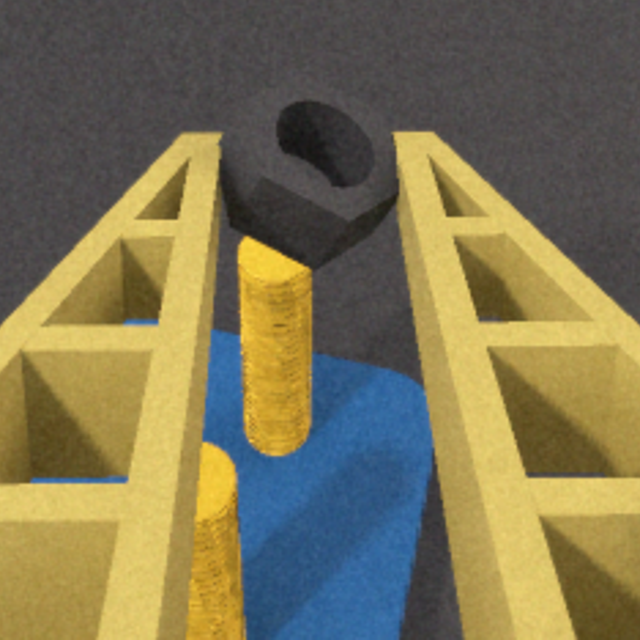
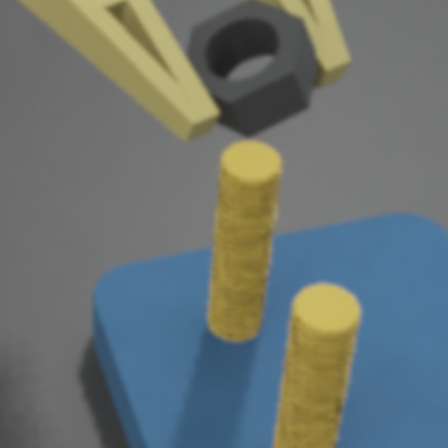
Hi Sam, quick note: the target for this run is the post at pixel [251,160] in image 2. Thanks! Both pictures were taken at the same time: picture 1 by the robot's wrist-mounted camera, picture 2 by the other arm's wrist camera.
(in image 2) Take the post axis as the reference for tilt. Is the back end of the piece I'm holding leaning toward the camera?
Yes.
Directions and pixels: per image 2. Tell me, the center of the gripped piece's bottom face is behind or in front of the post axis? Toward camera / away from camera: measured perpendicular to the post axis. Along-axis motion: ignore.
in front
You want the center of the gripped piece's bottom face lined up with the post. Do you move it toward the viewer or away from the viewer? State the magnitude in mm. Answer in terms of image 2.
20.8 mm away
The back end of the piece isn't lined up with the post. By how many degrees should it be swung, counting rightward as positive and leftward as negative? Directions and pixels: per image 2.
+20°
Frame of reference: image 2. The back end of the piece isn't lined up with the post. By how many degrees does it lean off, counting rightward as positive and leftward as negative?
-20°
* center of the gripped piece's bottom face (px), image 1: [291, 194]
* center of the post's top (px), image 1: [191, 479]
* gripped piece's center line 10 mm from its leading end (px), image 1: [325, 143]
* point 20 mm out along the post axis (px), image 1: [183, 386]
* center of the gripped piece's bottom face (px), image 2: [259, 86]
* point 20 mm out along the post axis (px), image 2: [259, 80]
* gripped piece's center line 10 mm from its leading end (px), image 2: [241, 49]
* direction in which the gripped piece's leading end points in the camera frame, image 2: [0.39, 0.57, 0.72]
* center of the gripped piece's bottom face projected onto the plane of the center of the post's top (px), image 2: [243, 235]
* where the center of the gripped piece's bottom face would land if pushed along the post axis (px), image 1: [291, 372]
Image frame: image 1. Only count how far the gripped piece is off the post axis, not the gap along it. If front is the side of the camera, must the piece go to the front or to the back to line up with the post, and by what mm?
To the front, 15.3 mm.
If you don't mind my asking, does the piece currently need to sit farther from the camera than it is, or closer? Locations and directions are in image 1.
closer
